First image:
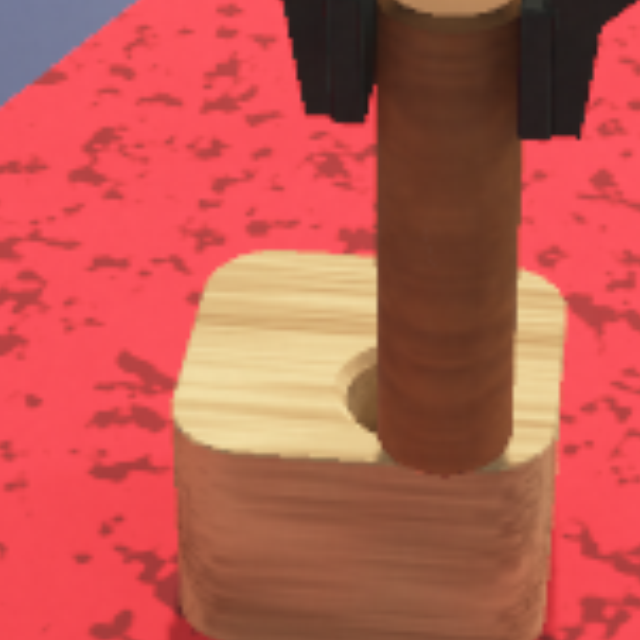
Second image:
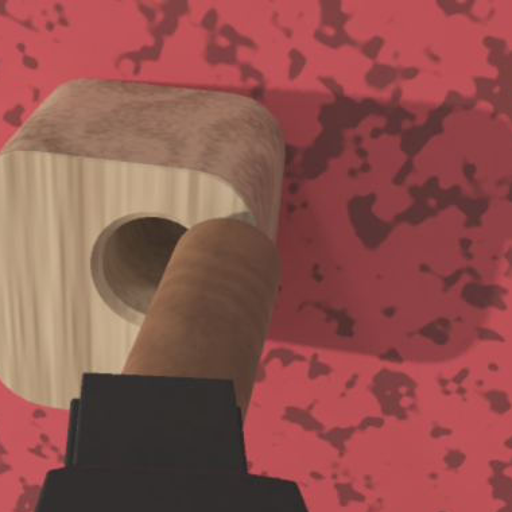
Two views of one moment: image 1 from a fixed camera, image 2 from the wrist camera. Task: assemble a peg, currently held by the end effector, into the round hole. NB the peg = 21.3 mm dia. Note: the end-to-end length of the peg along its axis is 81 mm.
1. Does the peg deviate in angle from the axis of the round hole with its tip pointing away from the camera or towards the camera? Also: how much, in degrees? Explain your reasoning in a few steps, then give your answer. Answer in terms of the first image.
If it were straight, the peg would be seen about 52° from end-on
It's seen about 51° from end-on
Its back end leans 52 - 51 = 1° towards the camera, so its tip points away from the camera
Answer: 1° away

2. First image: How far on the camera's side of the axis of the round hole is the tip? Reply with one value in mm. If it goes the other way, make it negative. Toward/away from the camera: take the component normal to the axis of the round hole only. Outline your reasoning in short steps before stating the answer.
The first image: tip at (443, 439), round hole at (417, 389)
The second image: tip at (228, 263), round hole at (155, 273)
Let g be the gap along the axis, d the offset away from the first image's camera, and s the offset to the right in the first image
s ≈ 4.5 mm
In the first image it looks -7.8 mm out along the axis: 0.8 g + 0.6 d = -7.8
In the second image it looks 12.0 mm across the axis (right is positive): -0.91 d - 0.42 s = 12.0
Solving: g = 1.7 mm, d = -15.3 mm
Answer: 15.3

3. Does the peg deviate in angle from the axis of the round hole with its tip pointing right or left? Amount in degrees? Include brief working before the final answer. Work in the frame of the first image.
Tip at (443, 439)
50 mm back along its center line: (449, 171)
If it were straight, that would be at (451, 169)
The difference has a component of 2.7 px left
At about 6.88 px/mm, that's 2.7 / 6.88 = 0.4 mm
Its back end leans asin(0.4 / 50) = 0° that way
Answer: 0°

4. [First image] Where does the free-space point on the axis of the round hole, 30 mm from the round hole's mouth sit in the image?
(420, 235)

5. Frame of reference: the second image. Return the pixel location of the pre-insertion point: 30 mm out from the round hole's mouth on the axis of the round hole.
(116, 355)

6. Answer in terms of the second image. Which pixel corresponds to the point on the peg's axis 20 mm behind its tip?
(209, 317)

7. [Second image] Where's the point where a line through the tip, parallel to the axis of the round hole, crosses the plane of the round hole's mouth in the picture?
(229, 258)

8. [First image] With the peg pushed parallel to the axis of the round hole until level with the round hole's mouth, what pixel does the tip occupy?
(443, 448)

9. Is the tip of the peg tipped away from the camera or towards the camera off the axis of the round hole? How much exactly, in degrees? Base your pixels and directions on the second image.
0°
